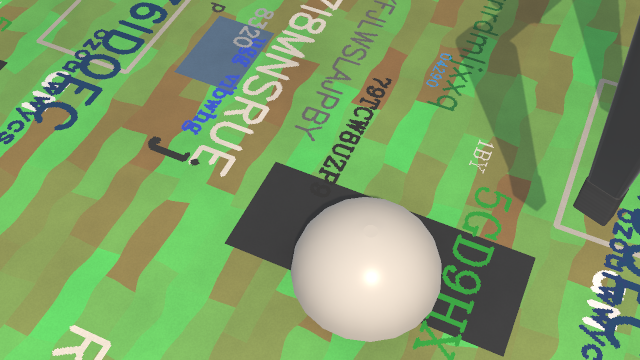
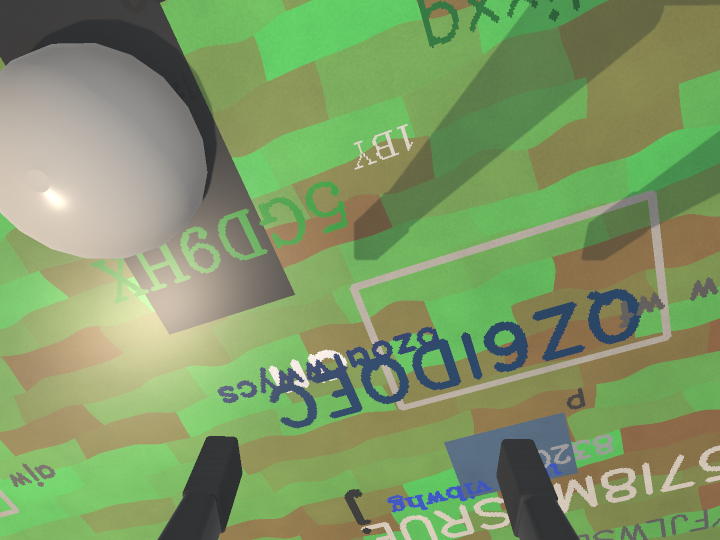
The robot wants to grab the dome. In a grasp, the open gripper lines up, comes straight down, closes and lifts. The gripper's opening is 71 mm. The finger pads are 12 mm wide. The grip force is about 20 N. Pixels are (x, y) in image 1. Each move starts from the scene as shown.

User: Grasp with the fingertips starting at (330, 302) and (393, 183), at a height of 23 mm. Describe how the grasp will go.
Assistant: It slips out of the fingers as they lift.

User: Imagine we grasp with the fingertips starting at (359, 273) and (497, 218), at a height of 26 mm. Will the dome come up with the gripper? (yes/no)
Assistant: no
